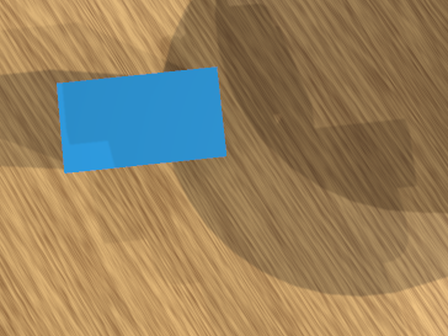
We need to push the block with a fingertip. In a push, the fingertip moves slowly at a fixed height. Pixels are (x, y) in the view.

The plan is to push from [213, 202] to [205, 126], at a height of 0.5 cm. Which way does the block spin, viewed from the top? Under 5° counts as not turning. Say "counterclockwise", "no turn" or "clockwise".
counterclockwise

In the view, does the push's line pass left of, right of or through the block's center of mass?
Right of it

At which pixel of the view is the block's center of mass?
[145, 122]

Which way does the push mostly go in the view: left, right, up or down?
up
